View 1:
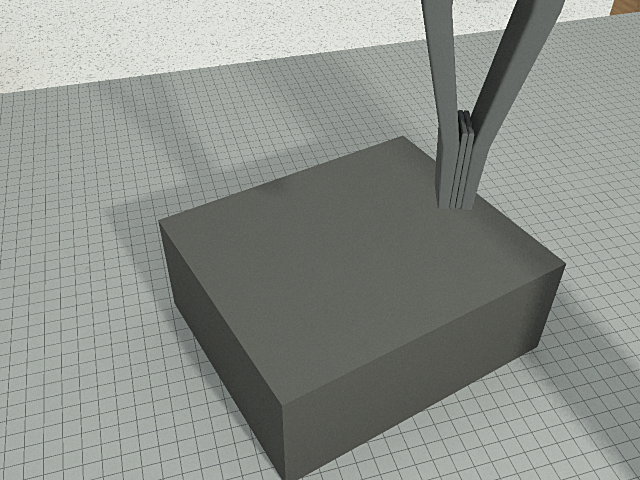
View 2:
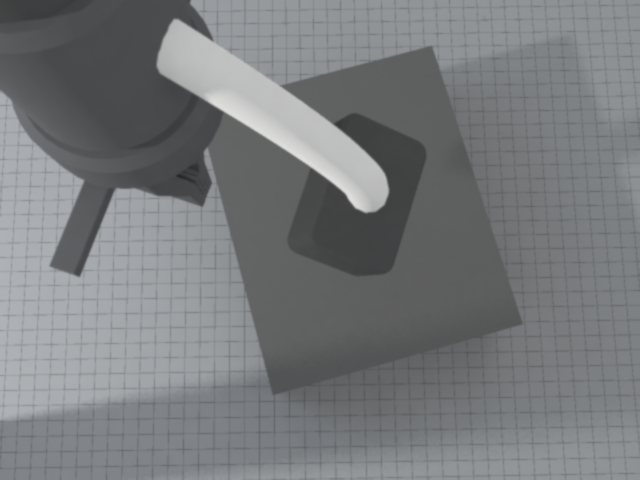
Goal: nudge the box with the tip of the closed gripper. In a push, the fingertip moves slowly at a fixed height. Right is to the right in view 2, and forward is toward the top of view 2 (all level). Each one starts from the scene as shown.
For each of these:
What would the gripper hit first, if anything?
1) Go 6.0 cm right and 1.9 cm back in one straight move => Nothing
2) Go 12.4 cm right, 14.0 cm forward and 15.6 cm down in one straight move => The box
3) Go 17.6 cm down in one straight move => The box
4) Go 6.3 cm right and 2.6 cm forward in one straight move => Nothing
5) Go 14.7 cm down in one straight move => The box
